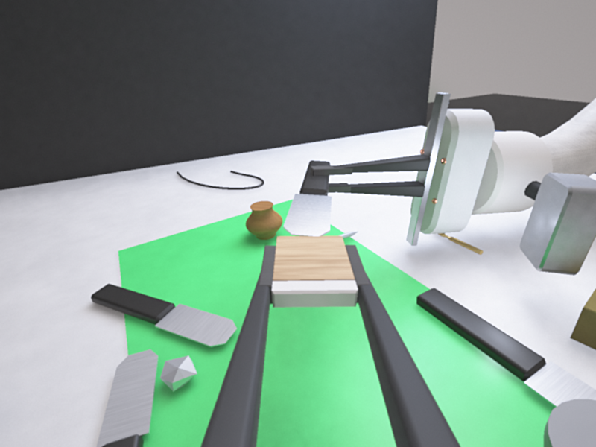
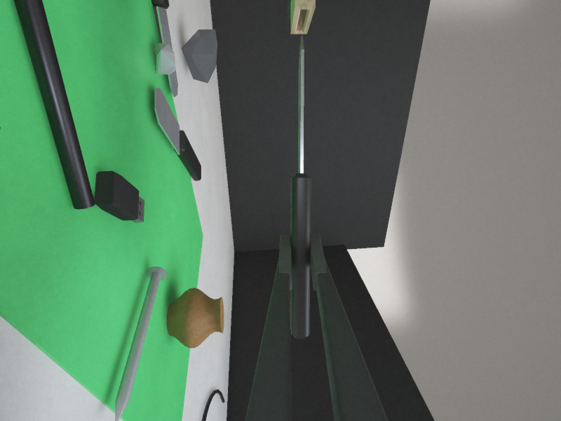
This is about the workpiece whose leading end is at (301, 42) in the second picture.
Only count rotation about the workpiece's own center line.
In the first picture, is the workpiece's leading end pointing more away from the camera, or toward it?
toward

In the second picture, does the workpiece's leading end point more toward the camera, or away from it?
away
